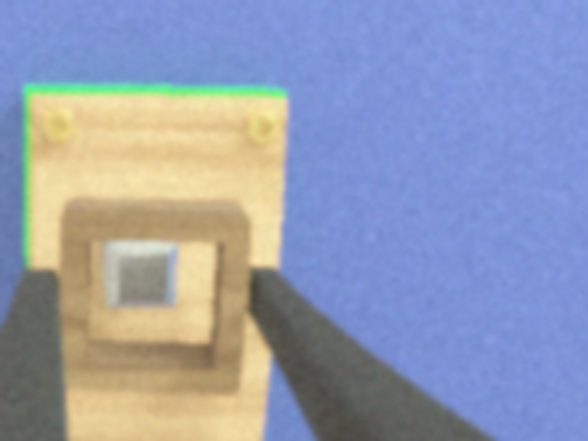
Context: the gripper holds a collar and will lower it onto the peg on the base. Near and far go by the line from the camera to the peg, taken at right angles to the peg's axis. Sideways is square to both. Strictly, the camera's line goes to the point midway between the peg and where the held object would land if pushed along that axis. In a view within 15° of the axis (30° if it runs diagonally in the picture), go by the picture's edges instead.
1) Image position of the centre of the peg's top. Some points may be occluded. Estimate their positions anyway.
(143, 278)

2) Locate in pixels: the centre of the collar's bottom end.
(151, 283)

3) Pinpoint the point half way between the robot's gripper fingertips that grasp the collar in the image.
(150, 284)

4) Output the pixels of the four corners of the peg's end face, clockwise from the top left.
(119, 254), (168, 254), (166, 301), (118, 301)

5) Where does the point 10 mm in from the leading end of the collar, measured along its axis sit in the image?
(153, 303)

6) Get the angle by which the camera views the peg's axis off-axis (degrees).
19

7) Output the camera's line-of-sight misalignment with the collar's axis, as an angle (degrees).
18

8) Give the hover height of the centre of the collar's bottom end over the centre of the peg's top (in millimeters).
11.0

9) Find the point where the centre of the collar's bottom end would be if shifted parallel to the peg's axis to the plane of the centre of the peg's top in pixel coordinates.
(144, 264)

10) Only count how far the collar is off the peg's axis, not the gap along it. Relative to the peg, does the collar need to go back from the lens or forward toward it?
Back from the lens, 2.4 mm.

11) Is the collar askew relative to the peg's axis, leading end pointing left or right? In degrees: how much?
5° right

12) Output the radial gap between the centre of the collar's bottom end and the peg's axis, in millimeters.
2.6
